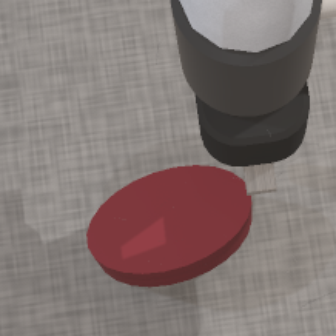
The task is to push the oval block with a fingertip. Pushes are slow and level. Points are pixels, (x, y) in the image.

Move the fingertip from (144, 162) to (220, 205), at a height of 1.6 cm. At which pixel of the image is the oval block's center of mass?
(172, 227)

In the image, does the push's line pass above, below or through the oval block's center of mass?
Above it

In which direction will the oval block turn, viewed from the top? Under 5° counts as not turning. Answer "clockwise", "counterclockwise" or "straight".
clockwise
